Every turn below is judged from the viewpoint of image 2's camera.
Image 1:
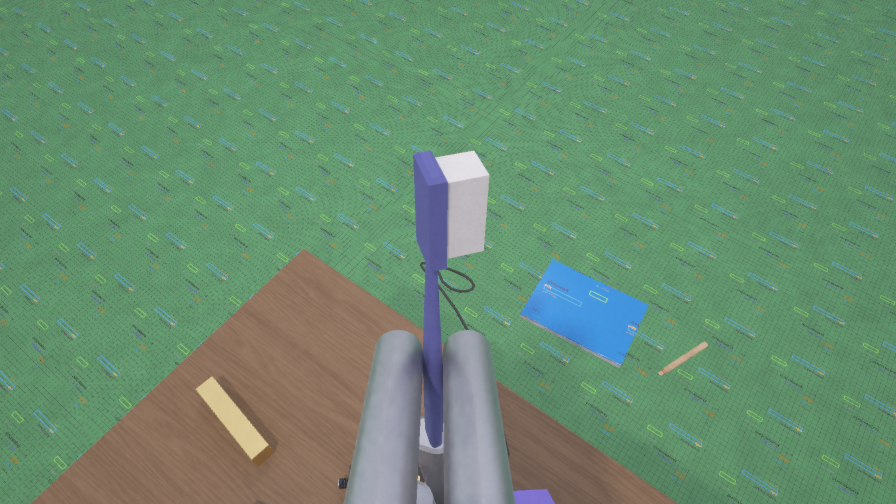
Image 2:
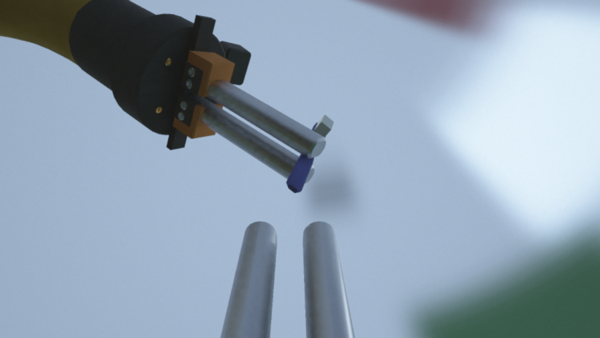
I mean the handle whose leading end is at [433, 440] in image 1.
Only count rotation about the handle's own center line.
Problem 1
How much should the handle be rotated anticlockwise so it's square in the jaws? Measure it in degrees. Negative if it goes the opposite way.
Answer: +17
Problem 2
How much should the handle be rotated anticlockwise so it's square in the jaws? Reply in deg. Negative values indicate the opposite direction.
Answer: +17
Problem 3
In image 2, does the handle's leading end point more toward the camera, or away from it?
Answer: Toward
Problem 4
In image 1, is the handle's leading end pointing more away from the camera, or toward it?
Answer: Away
